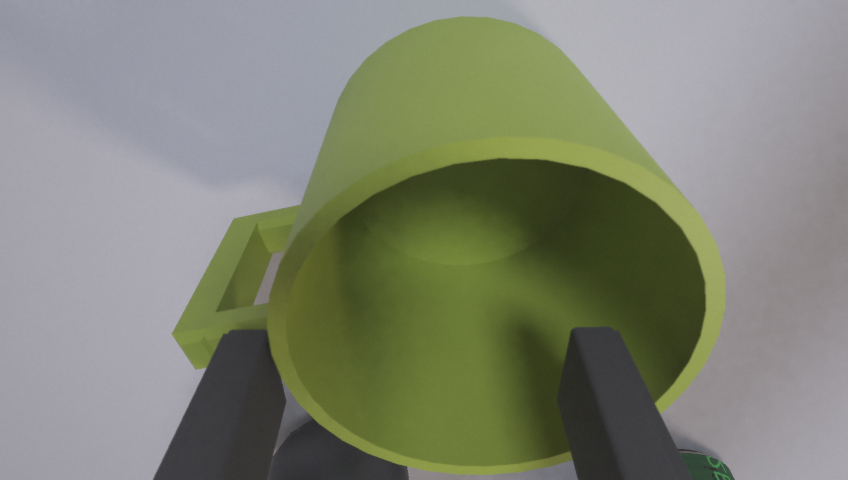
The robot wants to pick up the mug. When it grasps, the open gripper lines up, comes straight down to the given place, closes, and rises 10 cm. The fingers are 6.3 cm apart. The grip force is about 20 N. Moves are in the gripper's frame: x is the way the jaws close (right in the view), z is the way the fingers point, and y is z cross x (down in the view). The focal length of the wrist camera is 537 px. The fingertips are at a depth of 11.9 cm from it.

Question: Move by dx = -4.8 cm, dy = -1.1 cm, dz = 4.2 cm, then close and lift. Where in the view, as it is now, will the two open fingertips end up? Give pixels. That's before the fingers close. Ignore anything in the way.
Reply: (131, 226) and (361, 224)

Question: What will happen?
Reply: It's held firmly, and lifts cleanly.
